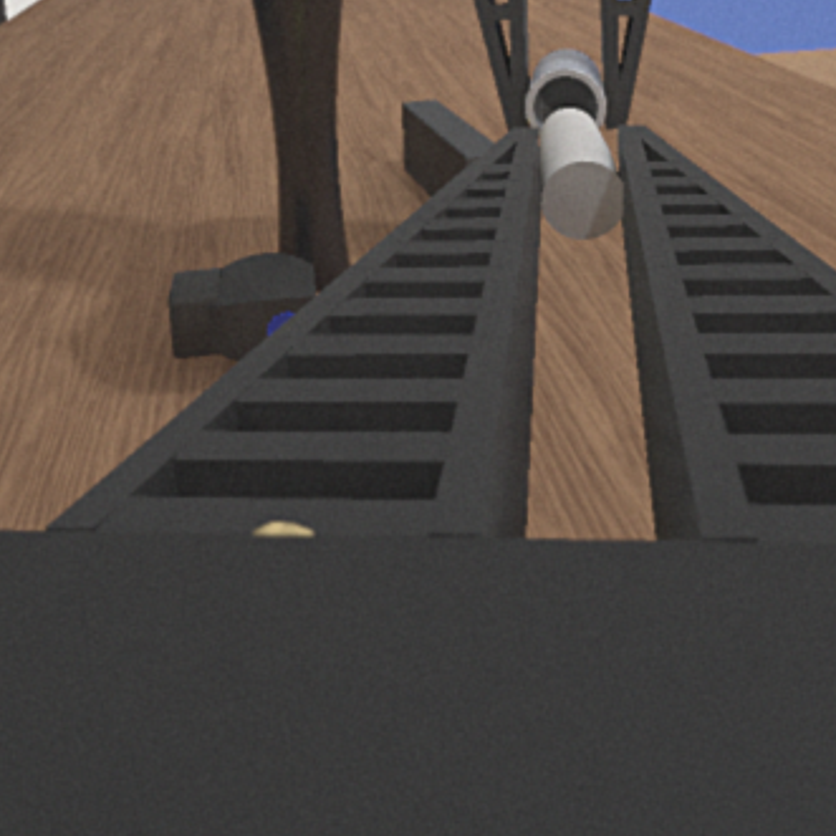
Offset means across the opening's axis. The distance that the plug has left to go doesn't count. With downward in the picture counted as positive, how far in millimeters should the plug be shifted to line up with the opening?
-1.6 mm
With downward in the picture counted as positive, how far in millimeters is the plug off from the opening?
+1.6 mm
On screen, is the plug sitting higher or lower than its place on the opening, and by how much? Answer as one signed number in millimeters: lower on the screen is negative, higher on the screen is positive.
-1.6 mm
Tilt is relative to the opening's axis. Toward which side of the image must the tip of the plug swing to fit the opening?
Right
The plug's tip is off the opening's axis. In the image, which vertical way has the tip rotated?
Up
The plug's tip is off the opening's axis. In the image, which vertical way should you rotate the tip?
Down
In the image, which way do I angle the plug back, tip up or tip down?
Tip down
